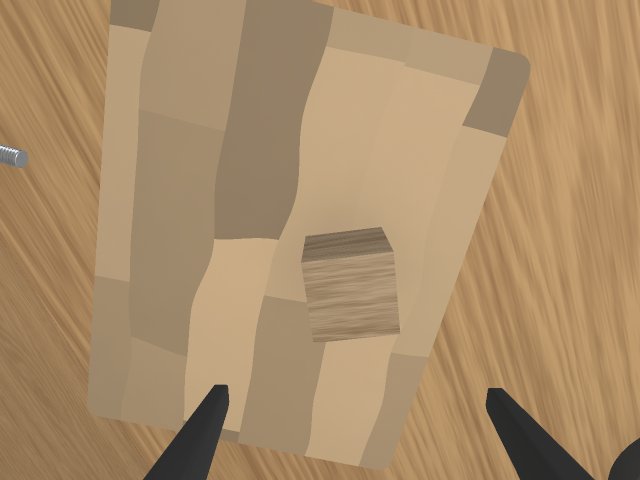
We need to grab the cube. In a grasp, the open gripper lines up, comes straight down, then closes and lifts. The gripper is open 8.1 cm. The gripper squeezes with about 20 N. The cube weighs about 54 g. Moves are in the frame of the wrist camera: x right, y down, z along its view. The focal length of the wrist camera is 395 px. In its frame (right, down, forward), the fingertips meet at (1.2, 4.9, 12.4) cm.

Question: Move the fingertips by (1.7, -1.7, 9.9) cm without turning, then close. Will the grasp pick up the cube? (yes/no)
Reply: yes

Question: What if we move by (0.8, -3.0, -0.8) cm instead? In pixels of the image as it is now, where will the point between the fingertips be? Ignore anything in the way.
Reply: (386, 304)

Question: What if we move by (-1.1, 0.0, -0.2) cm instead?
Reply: (322, 398)

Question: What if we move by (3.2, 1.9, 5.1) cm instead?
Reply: (417, 392)

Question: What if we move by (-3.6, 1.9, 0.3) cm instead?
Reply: (244, 452)
